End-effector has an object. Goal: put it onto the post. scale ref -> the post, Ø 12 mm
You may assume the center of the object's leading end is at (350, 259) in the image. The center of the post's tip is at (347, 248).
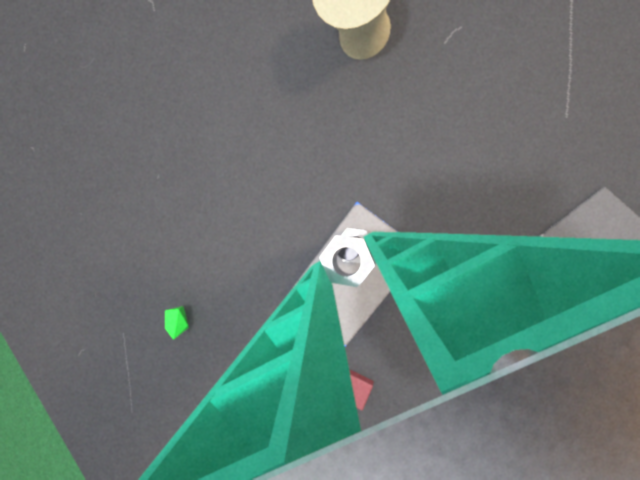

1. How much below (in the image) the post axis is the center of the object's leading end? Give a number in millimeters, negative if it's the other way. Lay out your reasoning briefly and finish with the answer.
Leading end at (350, 259), post at (347, 248)
Gap along the axis ≈ 10.2 mm
Pushed straight on, it lands at (352, 257)
Its miss has a component of 9.1 px toward the bottom of the picture
Scale that way ≈ 2.12 px/mm
Offset = 9.1 / 2.12 = 4.3 mm
Answer: 4.3
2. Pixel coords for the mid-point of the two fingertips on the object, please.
(346, 257)
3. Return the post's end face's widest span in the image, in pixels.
24
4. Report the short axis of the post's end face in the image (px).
24
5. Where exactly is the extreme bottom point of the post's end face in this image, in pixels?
(347, 260)
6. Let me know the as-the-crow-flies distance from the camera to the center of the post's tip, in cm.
13.6 cm
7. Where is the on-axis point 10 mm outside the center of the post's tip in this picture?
(344, 249)
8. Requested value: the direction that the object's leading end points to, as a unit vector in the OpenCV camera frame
[0.27, -0.01, 0.96]
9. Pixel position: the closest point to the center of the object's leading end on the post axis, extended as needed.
(344, 249)
